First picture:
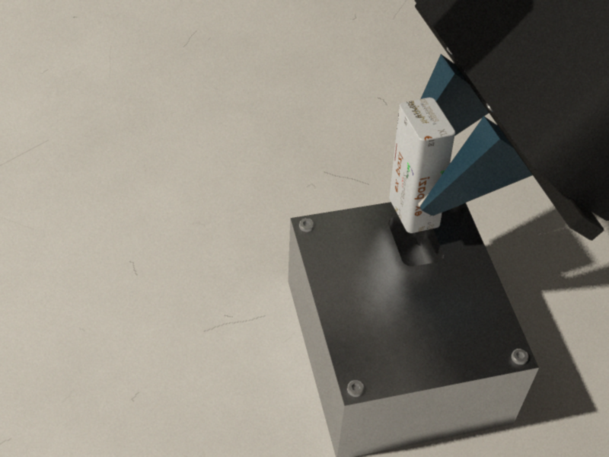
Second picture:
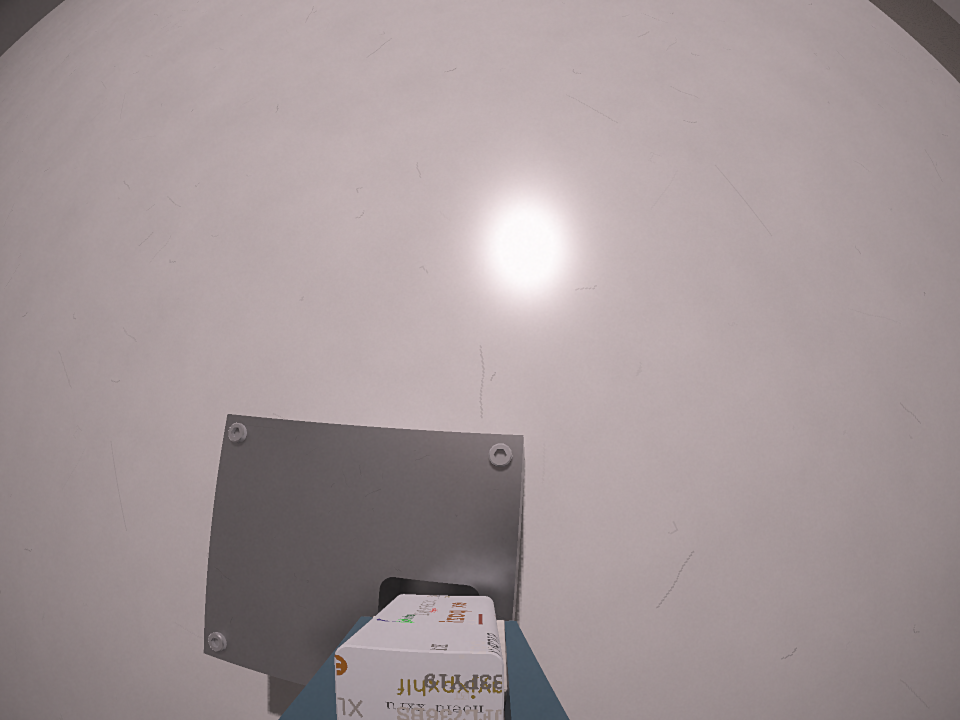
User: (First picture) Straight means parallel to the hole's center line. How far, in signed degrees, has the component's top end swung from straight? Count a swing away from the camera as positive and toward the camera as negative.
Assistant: +5.0°
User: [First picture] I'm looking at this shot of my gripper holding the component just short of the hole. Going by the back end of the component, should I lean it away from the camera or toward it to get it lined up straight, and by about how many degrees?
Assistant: Toward the camera, 5.0°
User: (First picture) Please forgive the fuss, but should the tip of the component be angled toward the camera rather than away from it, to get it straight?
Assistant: No
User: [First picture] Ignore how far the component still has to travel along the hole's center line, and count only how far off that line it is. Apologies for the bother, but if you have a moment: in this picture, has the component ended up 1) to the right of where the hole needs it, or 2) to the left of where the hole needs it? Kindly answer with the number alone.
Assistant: 2
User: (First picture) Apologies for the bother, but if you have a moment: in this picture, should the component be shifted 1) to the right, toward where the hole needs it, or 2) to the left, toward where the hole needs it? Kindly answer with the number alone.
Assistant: 1
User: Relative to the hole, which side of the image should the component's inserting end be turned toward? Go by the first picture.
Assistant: Left
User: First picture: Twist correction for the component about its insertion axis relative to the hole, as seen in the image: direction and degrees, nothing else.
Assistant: clockwise 3.9°
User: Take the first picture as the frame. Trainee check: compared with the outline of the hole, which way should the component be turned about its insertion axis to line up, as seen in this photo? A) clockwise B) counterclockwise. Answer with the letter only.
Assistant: A
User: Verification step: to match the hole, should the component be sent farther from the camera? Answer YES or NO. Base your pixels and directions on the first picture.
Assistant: NO
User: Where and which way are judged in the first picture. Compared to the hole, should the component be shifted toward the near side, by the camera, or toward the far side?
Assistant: Toward the near side, 5.3 mm.
